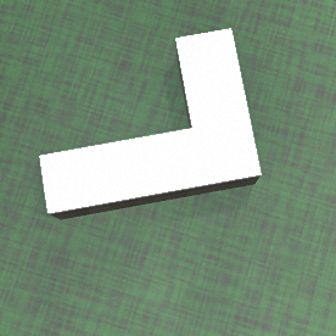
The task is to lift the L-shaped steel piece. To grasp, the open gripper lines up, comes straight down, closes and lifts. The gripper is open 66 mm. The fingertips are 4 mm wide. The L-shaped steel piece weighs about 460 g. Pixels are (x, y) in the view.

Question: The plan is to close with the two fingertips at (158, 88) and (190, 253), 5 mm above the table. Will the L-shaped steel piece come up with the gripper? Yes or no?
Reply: Yes
